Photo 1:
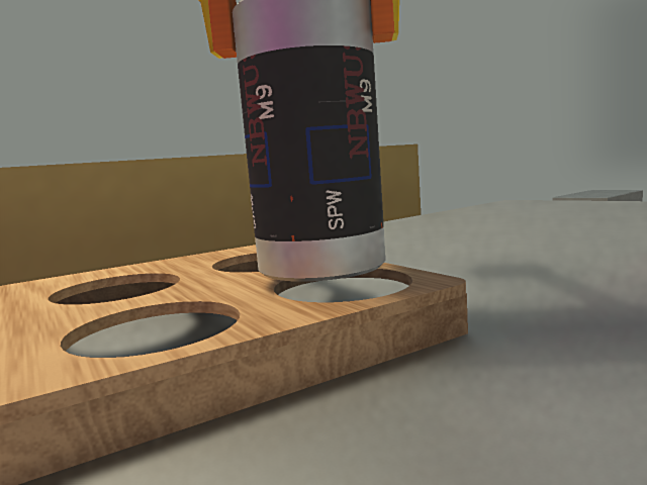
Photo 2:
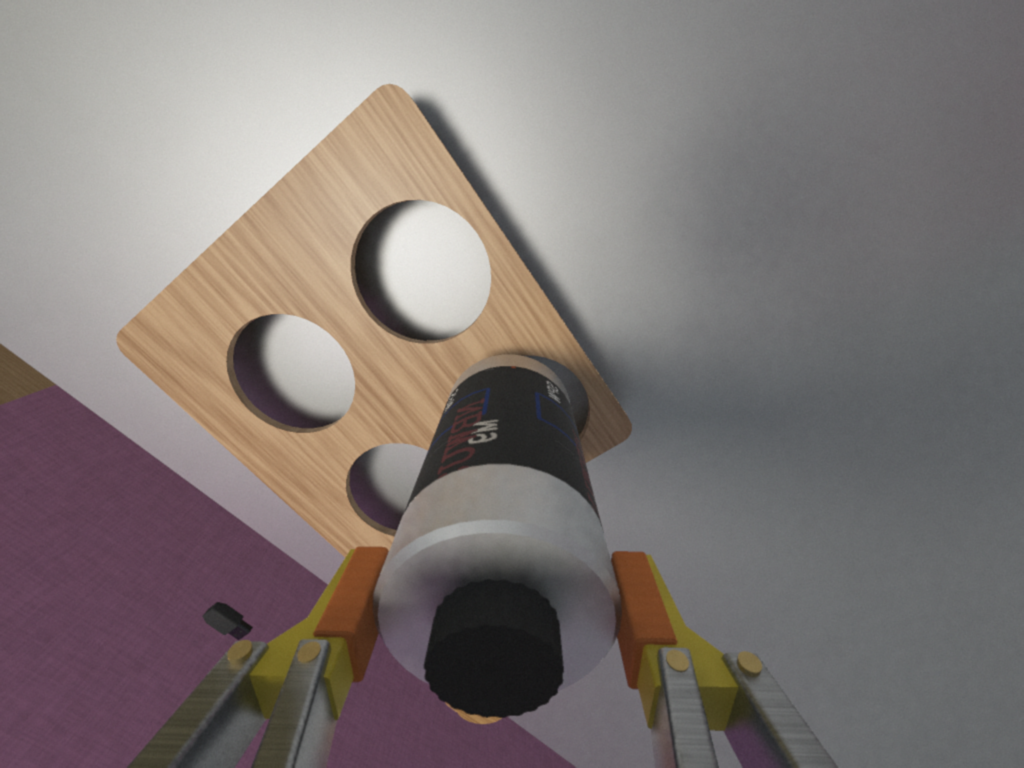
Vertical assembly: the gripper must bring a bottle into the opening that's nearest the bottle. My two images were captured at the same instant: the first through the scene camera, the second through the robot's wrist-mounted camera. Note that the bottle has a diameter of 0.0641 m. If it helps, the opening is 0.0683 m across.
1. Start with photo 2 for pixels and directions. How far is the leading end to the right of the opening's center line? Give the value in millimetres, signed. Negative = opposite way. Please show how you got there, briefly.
Leading end at [509, 410], opening at [527, 414]
Gap along the axis ≈ 7.7 mm
Pushed straight in, it lands at [509, 404]
Its miss has a component of 18.3 px to the left
Scale that way ≈ 1.83 px/mm
Offset = 18.3 / 1.83 = 10.0 mm
Answer: -10.0

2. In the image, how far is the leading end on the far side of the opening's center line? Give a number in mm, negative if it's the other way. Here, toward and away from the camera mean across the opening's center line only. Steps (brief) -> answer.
Photo 2: leading end at [509, 410], opening at [527, 414]
Photo 1: leading end at [322, 266], opening at [342, 283]
Let g be the gap along the axis, d the offset away from photo 2's camera, and s the offset to the right in photo 2
s ≈ -10.0 mm
In photo 2 it looks -2.2 mm out along the axis: 0.44 g + 0.9 d + 0.04 s = -2.2
In photo 1 it looks 9.0 mm out along the axis: 0.97 g - 0.24 d - 0.01 s = 9.0
Solving: g = 7.7 mm, d = -5.8 mm
Answer: -5.8

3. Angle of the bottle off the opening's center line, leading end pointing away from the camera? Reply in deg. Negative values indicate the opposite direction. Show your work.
If it were straight, the bottle would be seen about 26° from end-on
It's seen about 26° from end-on
Its rear end leans 26 - 26 = 0°
Answer: 0
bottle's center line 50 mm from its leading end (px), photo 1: [314, 166]
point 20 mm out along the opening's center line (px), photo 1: [339, 243]
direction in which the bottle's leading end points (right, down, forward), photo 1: [0.08, 0.98, 0.16]
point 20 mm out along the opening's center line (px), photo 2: [528, 431]
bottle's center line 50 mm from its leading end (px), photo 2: [505, 463]
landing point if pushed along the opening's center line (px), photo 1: [323, 281]

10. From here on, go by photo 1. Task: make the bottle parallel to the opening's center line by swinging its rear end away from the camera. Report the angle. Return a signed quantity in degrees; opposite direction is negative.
0
